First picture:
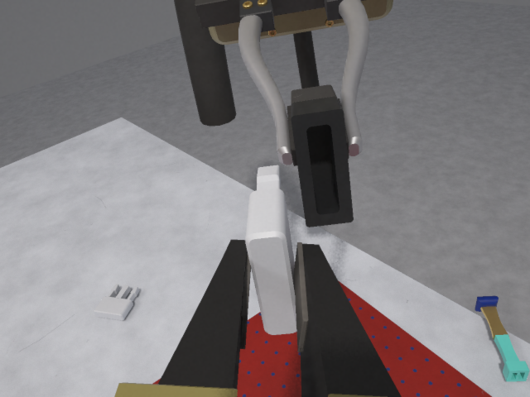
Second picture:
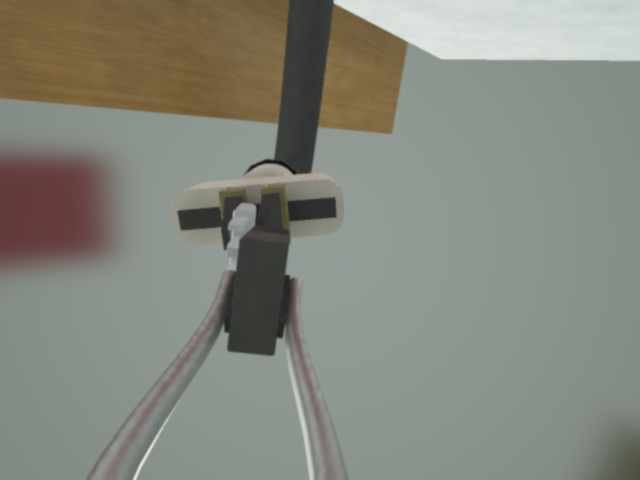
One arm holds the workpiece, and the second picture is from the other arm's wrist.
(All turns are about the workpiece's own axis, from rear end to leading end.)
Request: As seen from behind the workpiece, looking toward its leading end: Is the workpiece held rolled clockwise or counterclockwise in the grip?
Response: counterclockwise
